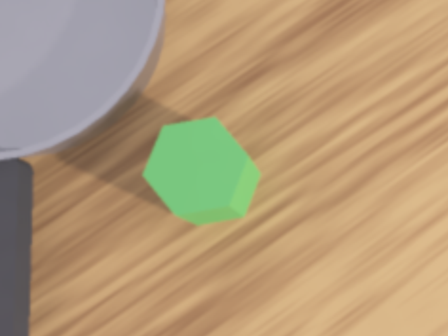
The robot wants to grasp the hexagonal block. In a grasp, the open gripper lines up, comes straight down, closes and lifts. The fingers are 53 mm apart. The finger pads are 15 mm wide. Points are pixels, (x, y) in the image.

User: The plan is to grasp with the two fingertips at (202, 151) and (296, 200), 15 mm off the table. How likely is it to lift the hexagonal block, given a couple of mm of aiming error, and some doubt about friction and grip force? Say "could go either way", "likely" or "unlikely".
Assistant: unlikely
